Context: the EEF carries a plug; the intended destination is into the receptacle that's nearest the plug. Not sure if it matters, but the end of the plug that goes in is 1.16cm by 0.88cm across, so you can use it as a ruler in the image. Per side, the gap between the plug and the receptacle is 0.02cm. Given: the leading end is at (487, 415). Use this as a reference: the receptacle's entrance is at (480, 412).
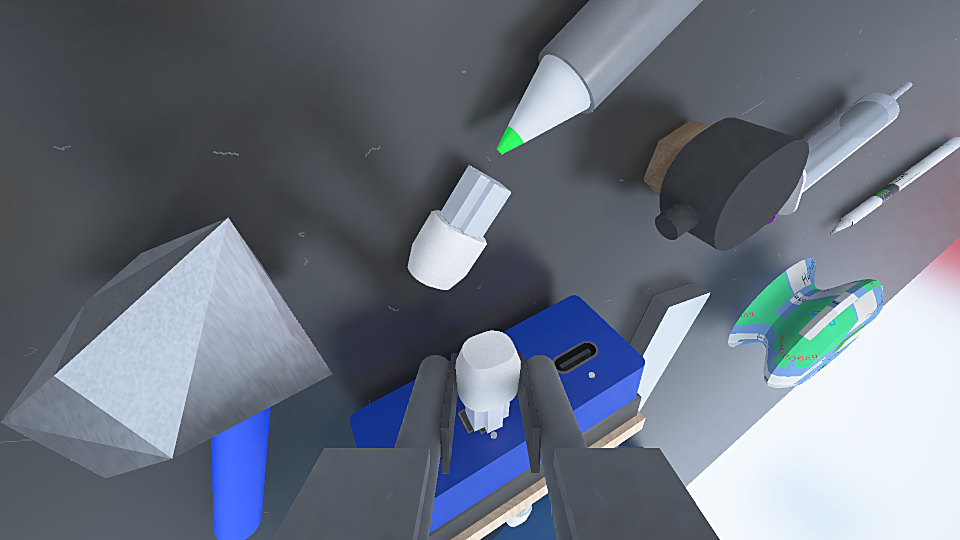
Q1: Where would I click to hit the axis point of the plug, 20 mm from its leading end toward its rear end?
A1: (487, 377)

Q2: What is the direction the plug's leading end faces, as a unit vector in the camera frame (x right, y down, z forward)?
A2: [0.00, 0.77, 0.64]

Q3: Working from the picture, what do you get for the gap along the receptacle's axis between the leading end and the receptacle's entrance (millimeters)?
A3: 1.5 mm

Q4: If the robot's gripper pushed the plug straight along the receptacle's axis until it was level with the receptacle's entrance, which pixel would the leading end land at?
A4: (487, 417)

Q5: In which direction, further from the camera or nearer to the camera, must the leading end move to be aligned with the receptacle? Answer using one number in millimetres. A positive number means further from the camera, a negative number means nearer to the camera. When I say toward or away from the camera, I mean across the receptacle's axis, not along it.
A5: 2.2

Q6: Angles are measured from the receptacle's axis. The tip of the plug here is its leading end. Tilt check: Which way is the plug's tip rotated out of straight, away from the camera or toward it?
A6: The tip is rotated 2° toward the camera.

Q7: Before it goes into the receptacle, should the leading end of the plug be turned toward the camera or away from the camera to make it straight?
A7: away

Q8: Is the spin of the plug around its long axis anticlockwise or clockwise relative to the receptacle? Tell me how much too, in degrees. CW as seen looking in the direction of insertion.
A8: clockwise, 2°

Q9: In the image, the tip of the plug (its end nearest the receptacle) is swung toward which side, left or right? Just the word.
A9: left

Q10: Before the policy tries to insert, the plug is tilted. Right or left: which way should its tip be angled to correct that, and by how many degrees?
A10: Right, 9 degrees
